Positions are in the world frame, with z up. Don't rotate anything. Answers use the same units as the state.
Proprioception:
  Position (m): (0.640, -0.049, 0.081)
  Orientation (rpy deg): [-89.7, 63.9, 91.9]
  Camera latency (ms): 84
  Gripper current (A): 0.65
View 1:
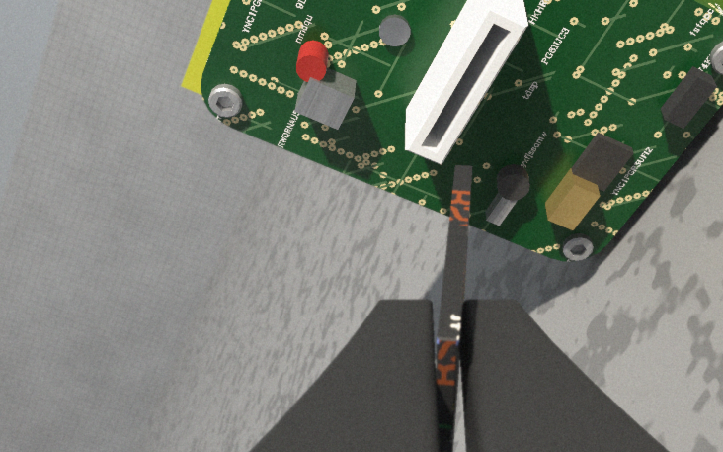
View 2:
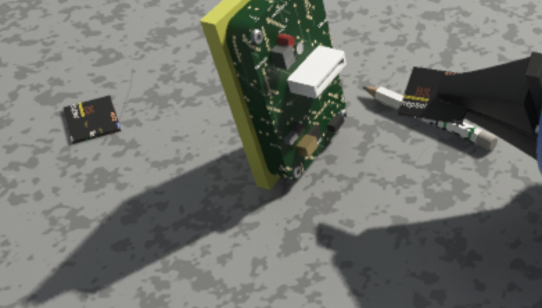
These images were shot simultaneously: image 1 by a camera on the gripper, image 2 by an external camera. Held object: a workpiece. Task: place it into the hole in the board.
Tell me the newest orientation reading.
[-89.7, 63.9, 91.9]

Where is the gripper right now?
(0.640, -0.049, 0.081)
